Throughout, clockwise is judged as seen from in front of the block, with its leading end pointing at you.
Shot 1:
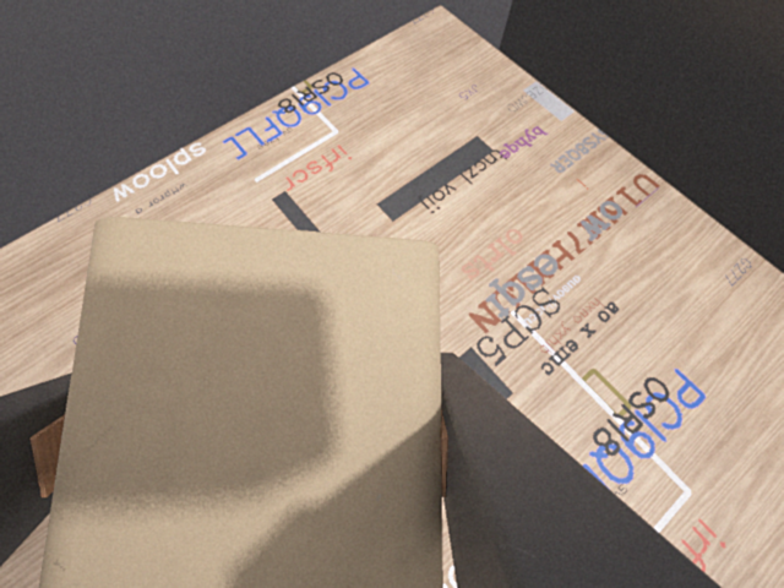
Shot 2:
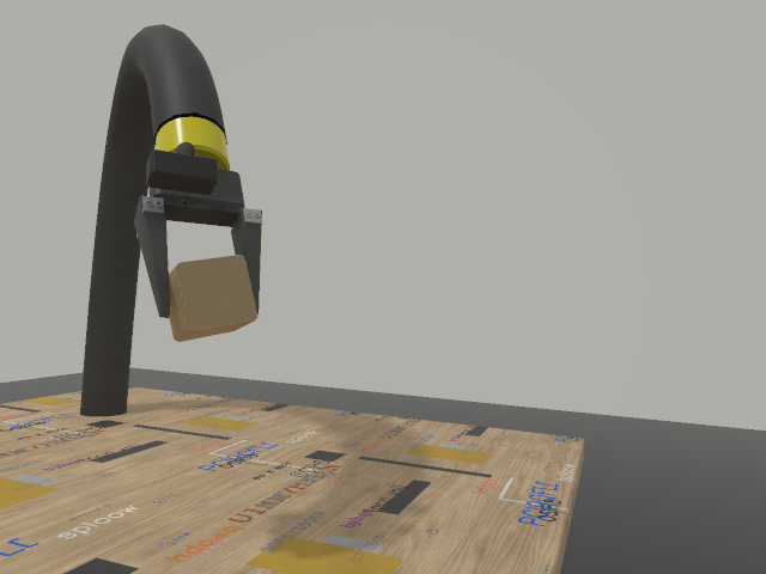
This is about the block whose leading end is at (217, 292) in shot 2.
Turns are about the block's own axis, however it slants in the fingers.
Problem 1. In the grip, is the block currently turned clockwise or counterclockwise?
Counterclockwise
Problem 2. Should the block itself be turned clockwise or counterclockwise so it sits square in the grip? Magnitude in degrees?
Clockwise, 12.2°
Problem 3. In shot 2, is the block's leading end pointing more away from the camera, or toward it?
Toward
